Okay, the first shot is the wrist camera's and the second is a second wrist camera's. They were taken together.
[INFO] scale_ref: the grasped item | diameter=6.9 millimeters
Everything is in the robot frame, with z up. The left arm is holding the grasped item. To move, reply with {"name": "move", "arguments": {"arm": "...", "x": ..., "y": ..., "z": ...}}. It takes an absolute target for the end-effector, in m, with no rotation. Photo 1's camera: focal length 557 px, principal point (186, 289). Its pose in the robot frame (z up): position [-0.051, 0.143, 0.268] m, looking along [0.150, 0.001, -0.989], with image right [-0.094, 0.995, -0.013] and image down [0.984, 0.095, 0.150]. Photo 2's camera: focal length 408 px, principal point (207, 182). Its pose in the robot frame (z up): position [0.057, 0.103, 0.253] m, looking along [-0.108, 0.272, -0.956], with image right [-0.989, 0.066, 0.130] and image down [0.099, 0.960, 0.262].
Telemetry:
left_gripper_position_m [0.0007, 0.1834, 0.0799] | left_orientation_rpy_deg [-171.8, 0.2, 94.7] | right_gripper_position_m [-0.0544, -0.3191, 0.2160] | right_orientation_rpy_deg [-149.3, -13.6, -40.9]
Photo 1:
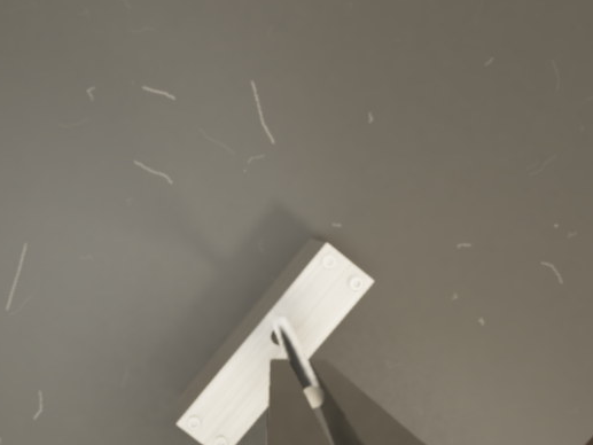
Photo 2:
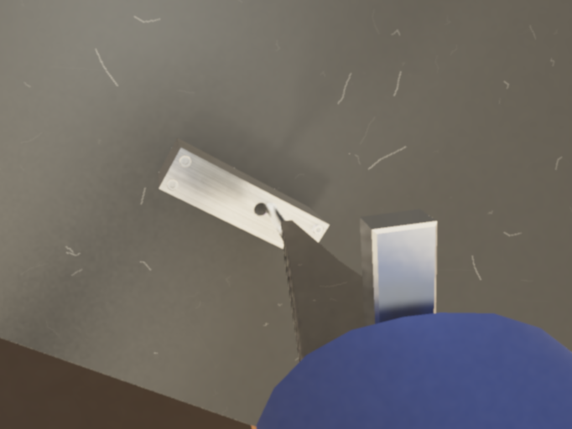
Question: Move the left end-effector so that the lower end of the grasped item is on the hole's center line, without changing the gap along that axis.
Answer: {"name": "move", "arguments": {"arm": "left", "x": 0.0064, "y": 0.1837, "z": 0.0799}}
